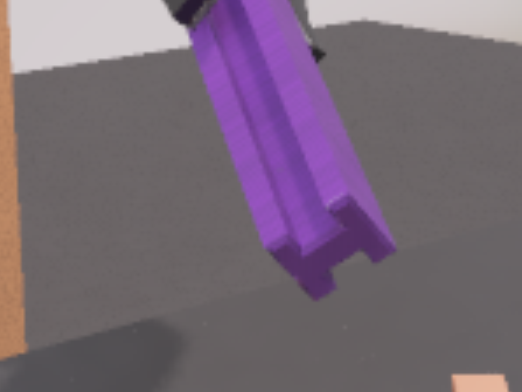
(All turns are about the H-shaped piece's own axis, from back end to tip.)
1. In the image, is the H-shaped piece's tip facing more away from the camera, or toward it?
Toward
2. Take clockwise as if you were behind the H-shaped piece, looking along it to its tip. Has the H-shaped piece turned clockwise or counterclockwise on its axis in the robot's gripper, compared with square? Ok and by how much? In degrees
Counterclockwise, 17 degrees
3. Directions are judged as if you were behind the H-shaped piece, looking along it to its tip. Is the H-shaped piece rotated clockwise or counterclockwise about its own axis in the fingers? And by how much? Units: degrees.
Counterclockwise, 17 degrees
